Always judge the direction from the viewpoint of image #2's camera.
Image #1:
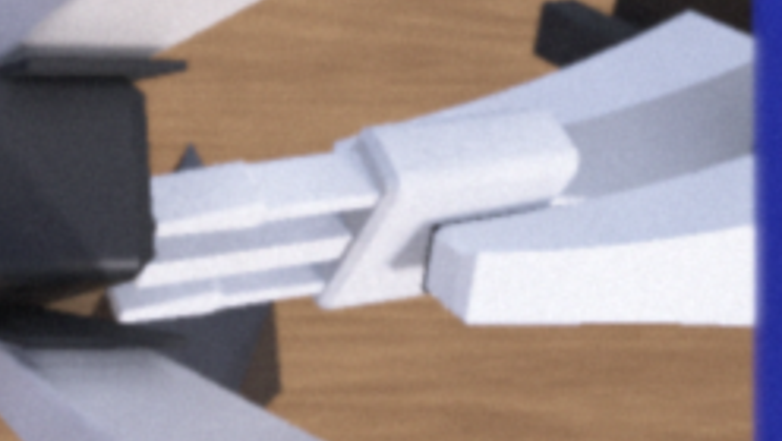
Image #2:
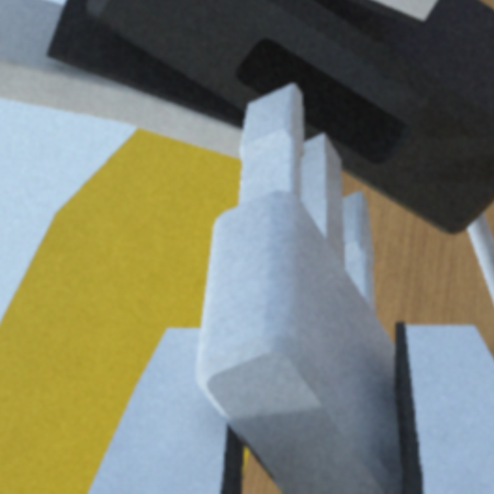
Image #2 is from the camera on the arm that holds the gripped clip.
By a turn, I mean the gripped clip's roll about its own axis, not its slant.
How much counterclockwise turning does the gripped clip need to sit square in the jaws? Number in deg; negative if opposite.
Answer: -27
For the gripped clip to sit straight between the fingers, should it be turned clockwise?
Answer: yes
